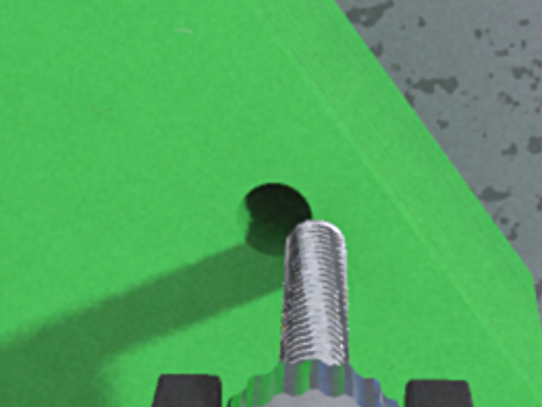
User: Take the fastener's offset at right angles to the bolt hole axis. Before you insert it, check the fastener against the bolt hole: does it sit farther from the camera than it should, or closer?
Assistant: Farther
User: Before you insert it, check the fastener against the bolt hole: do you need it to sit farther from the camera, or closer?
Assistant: Closer
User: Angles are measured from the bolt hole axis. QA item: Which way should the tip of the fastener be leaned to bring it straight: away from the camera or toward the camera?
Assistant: The tip should be leaned 4.6° away from the camera.
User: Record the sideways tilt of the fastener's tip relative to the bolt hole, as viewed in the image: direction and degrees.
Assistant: Left, 6.0°
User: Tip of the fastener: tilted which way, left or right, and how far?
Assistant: 6.0° to the left
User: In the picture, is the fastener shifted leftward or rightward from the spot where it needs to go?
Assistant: It's shifted rightward.
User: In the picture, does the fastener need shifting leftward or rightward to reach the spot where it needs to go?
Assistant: It needs shifting leftward.
